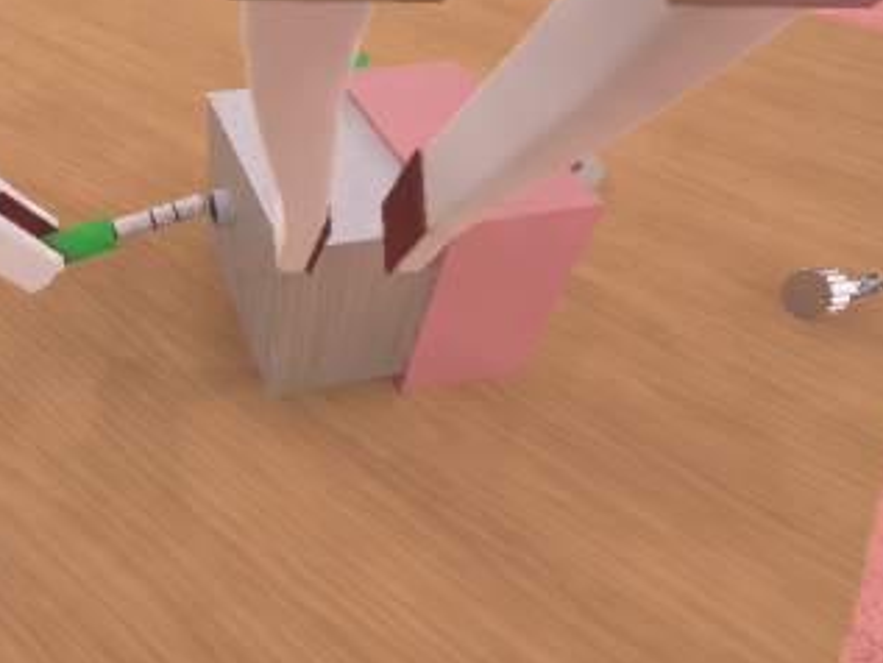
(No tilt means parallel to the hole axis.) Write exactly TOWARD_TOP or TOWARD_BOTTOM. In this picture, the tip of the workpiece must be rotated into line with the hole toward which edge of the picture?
TOWARD_BOTTOM
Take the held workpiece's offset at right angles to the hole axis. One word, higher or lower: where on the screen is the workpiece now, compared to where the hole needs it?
higher
